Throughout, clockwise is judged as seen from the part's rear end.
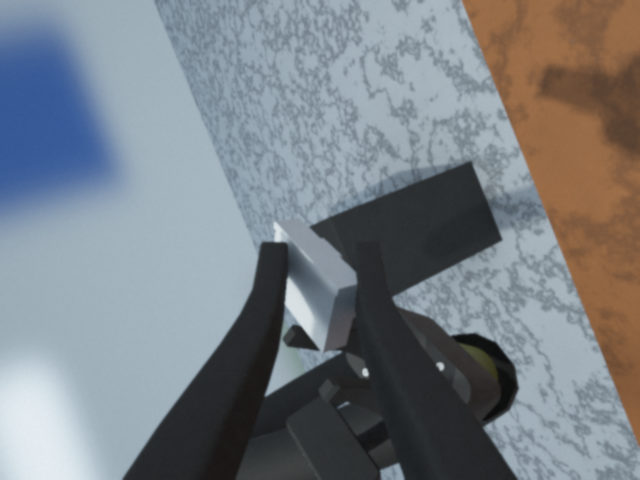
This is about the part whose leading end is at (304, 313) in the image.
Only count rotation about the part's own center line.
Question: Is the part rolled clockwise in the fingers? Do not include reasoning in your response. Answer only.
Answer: no
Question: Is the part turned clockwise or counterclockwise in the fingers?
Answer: counterclockwise
